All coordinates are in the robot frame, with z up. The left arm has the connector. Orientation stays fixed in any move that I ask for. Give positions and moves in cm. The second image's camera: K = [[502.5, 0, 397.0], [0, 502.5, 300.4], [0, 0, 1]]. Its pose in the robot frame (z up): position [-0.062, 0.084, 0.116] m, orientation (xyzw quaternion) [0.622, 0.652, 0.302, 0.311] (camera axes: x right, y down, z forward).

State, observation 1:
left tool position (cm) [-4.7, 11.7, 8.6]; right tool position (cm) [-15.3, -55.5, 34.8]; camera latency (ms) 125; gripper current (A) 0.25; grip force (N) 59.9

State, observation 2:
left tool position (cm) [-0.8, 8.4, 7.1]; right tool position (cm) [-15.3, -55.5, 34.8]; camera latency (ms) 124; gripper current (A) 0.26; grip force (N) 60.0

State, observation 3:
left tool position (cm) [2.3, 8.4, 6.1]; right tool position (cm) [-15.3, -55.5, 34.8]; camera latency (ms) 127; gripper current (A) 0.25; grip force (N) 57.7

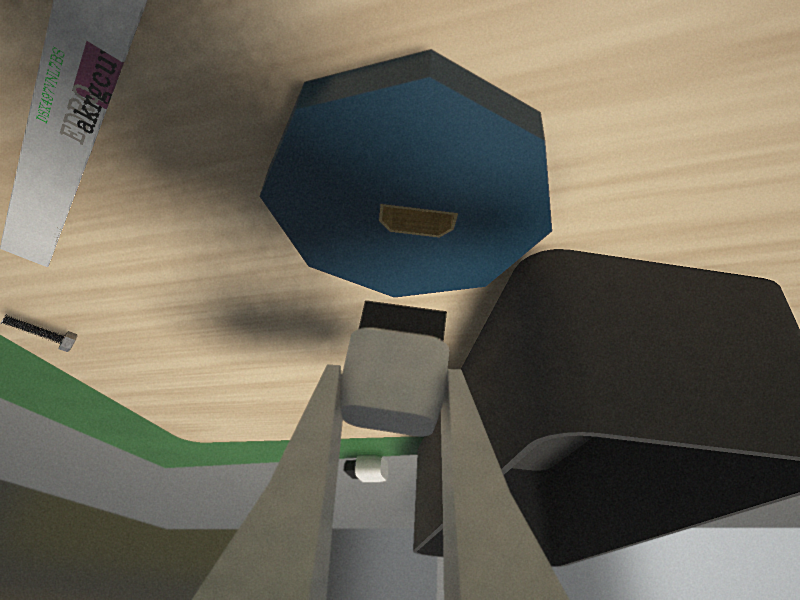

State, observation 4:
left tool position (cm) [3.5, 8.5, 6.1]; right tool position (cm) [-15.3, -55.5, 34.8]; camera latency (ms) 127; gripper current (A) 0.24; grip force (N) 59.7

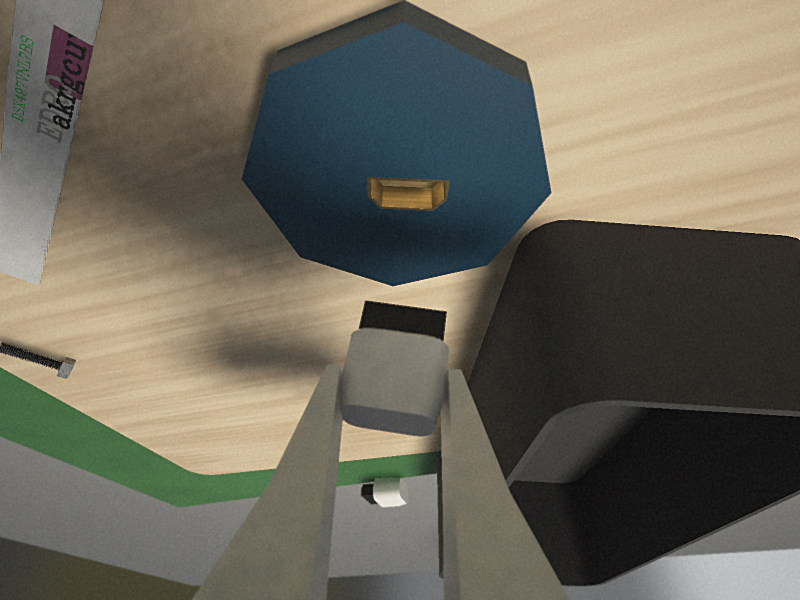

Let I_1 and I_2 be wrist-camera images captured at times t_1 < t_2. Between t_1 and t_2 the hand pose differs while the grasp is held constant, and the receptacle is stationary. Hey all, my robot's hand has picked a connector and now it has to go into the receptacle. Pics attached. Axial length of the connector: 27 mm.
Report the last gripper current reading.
0.24 A
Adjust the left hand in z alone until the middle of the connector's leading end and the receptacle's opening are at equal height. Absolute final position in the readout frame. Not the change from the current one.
[3.5, 8.5, 2.8]
